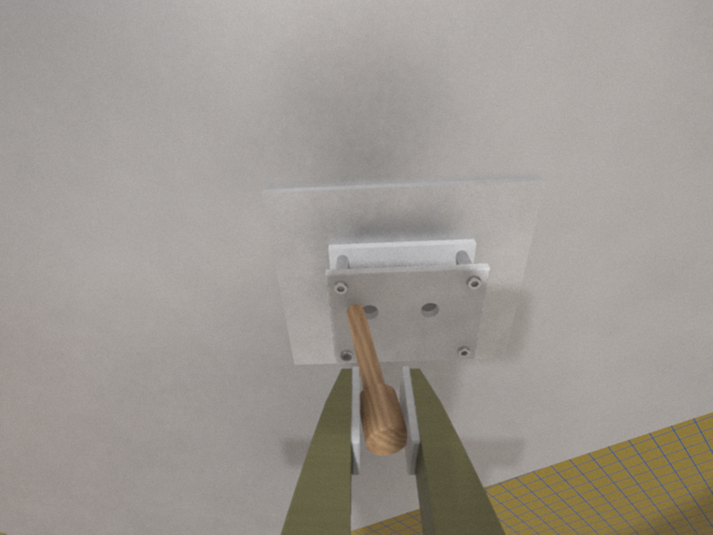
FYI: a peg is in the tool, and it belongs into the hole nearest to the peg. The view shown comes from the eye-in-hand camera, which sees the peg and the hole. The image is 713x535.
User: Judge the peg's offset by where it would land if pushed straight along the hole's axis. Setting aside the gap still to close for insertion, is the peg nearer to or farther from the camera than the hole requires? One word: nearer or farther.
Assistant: nearer

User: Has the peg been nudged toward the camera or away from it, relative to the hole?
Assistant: Toward it

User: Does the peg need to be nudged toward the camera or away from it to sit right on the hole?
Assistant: Away from it

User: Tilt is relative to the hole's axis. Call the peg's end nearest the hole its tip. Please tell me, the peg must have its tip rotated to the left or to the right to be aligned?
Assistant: To the right.

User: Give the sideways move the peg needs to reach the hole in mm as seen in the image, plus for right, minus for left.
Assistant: +6 mm

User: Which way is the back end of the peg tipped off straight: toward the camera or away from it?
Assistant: The back end is tipped toward the camera.

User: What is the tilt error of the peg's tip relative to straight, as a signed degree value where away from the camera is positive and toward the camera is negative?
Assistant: +3°
